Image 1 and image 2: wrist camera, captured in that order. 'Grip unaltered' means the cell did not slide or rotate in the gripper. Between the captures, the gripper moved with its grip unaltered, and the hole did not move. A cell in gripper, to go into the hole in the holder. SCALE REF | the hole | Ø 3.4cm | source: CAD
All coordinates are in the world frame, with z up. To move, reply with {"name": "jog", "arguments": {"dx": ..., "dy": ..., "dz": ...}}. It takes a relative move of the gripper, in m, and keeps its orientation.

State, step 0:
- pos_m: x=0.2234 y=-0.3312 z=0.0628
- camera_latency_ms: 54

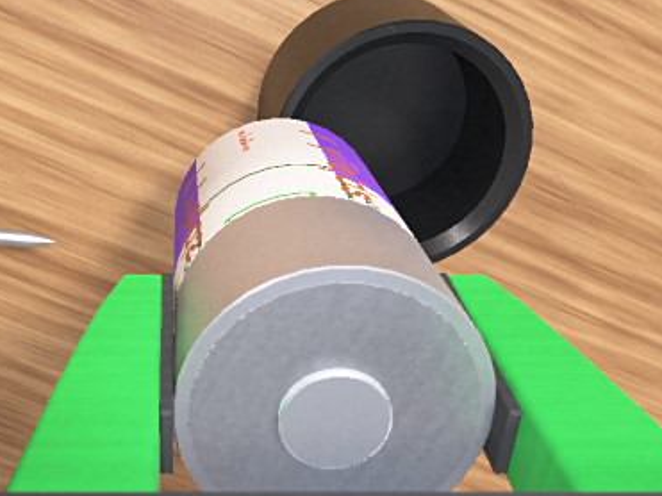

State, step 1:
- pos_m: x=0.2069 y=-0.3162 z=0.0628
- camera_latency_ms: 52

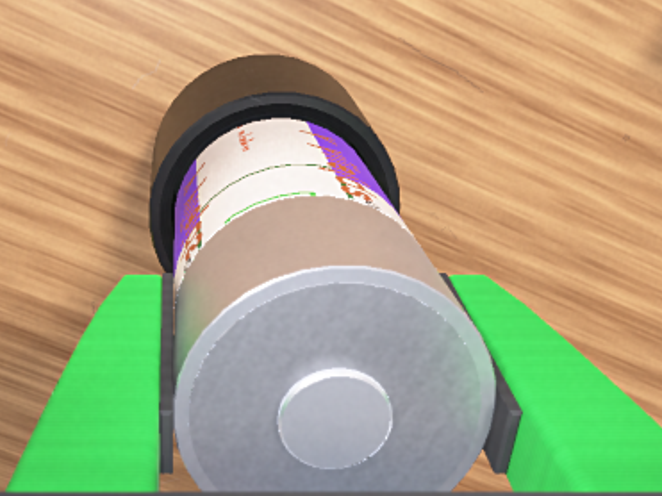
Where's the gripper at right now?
x=0.2069 y=-0.3162 z=0.0628
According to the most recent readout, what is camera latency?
52 ms
